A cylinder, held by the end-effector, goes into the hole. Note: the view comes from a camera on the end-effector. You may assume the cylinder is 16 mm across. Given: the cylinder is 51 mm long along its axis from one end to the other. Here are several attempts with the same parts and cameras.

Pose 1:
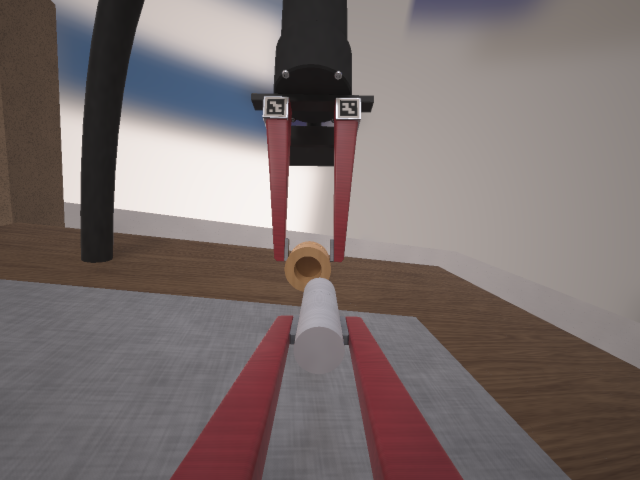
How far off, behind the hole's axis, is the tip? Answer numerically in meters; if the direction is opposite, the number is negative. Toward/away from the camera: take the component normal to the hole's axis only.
0.0057

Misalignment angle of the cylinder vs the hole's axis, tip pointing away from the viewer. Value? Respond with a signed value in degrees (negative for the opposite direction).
0
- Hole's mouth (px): [307, 269]
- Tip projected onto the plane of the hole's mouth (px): [319, 280]
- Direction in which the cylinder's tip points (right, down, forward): [0.00, -0.15, 0.99]
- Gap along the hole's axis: 0.0209 m

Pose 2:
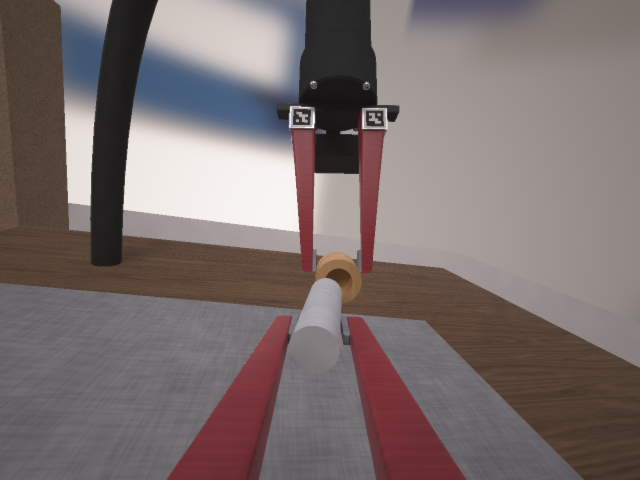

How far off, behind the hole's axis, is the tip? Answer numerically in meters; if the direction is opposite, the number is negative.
-0.0016

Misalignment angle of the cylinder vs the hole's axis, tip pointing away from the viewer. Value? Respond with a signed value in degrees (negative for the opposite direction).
1
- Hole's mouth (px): [338, 282]
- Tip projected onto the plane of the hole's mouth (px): [325, 281]
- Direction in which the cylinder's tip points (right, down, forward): [0.10, -0.14, 0.99]
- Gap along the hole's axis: 0.0197 m

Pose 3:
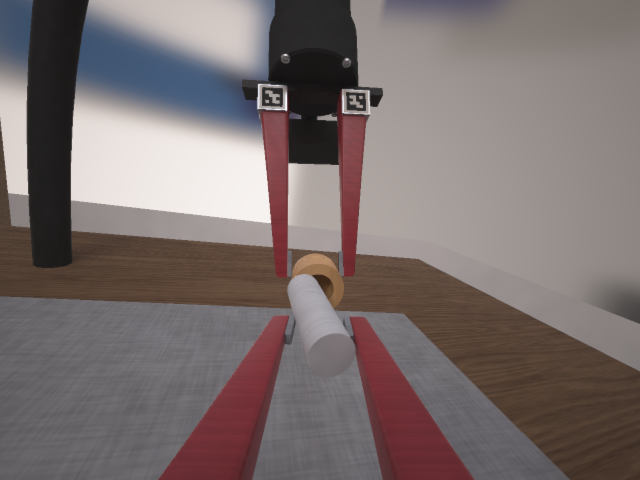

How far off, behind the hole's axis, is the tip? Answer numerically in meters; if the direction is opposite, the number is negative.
-0.0021

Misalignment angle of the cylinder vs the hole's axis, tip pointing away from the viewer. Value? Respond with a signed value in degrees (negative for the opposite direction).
-4
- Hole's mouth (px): [317, 289]
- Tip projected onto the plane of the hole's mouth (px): [302, 287]
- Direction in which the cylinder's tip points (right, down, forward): [-0.25, -0.24, 0.94]
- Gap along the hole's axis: 0.0015 m

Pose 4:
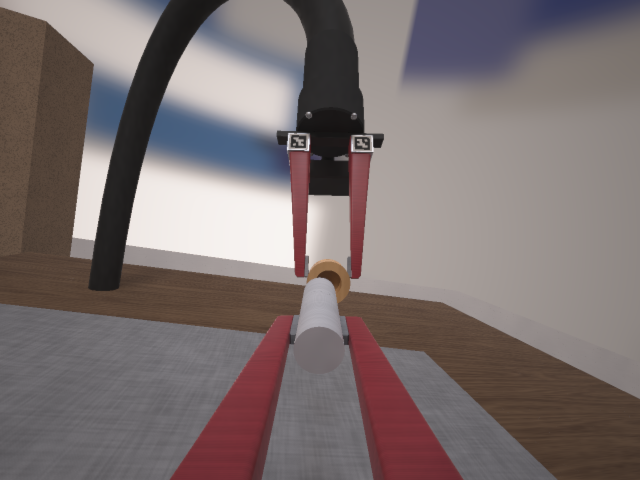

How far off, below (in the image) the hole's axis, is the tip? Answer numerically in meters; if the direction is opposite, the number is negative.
0.0000

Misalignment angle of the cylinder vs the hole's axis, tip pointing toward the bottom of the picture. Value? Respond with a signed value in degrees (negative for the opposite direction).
-9
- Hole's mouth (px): [328, 283]
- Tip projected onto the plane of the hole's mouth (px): [319, 283]
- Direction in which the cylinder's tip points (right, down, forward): [0.00, -0.15, 0.99]

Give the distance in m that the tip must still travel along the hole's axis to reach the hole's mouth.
Unclear when looking along the axis: roughly 0.0220 to 0.0390 m. A side view would help.

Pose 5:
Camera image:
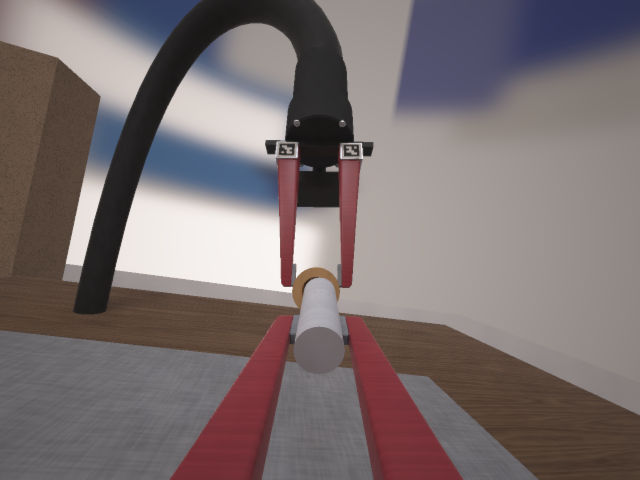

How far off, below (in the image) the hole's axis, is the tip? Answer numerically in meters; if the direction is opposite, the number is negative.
-0.0008

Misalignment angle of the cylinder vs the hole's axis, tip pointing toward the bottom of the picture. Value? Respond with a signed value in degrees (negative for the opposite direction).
-14
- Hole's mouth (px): [316, 291]
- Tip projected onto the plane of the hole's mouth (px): [319, 289]
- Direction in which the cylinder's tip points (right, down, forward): [0.00, -0.15, 0.99]

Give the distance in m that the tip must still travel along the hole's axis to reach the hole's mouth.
Unclear when looking along the axis: roughly 0.0100 to 0.0260 m. A side view would help.

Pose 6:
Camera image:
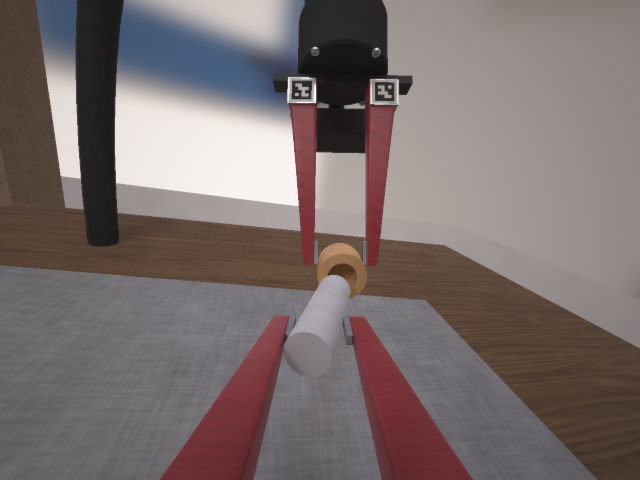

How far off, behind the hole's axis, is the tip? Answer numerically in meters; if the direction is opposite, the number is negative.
0.0009

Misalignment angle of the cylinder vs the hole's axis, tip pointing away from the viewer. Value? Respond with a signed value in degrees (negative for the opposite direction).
4
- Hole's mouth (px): [342, 277]
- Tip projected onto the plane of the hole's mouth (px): [333, 280]
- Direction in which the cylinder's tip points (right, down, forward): [0.22, -0.22, 0.95]
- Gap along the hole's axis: 0.0120 m

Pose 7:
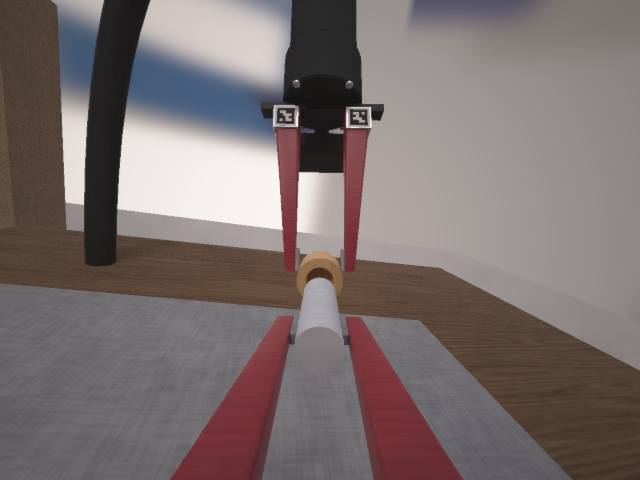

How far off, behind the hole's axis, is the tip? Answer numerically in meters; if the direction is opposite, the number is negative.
0.0000

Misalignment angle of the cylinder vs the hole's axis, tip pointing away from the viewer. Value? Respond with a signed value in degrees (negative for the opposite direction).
0
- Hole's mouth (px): [319, 281]
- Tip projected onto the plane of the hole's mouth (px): [319, 281]
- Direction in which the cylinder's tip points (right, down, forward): [0.00, -0.15, 0.99]
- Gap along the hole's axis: 0.0194 m

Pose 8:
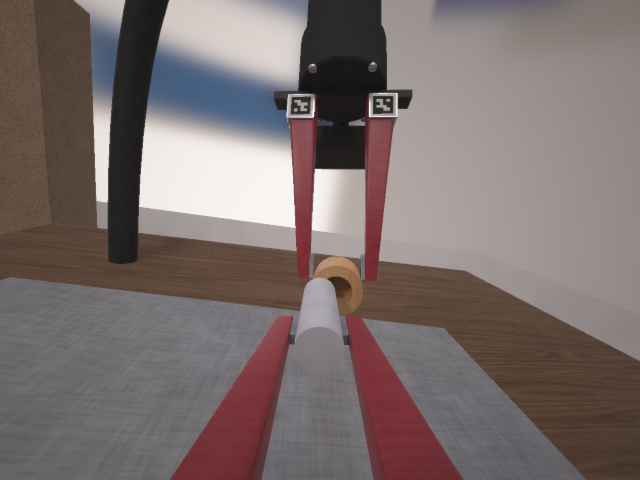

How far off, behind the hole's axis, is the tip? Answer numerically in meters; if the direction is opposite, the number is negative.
0.0012

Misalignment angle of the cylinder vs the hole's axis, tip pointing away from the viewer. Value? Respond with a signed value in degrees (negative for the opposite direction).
1
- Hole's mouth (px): [336, 291]
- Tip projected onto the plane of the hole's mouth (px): [319, 291]
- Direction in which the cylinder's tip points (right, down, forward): [0.00, -0.15, 0.99]
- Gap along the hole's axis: 0.0015 m
